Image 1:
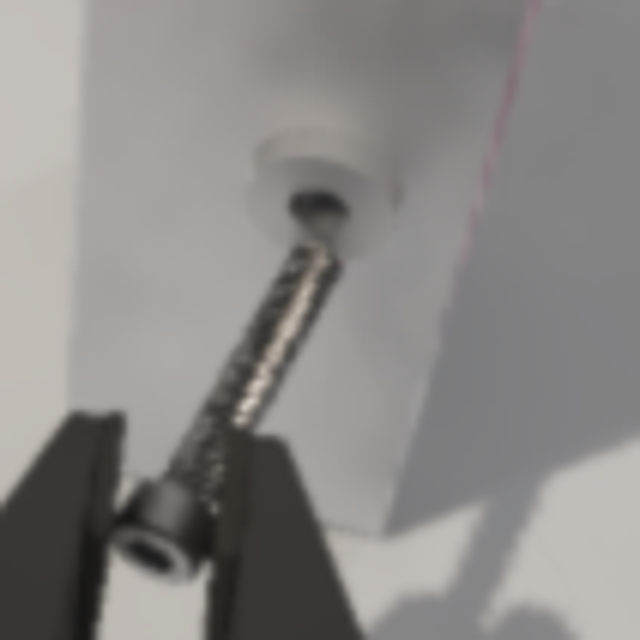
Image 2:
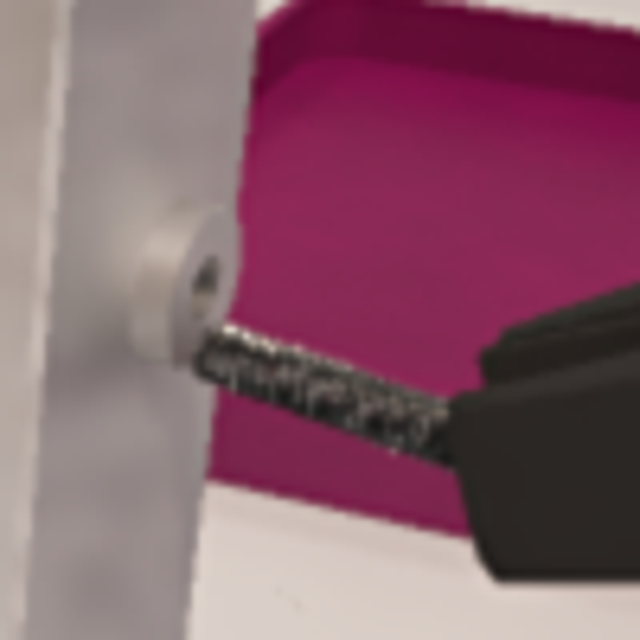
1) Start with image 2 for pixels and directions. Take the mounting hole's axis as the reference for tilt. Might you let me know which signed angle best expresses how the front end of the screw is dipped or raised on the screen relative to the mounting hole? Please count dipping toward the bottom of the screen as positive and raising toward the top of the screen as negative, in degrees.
-5.1°
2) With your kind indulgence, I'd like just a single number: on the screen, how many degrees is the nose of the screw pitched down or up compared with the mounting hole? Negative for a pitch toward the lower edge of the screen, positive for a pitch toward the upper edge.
+5.1°
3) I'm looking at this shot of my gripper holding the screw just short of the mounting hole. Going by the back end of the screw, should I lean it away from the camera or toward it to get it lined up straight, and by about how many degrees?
Away from the camera, 10.0°
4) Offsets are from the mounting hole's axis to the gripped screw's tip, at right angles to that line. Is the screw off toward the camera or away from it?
away
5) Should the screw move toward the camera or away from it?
toward
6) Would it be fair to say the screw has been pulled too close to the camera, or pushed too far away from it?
pushed
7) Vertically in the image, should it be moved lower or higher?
Higher
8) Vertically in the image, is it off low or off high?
Low
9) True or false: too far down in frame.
True
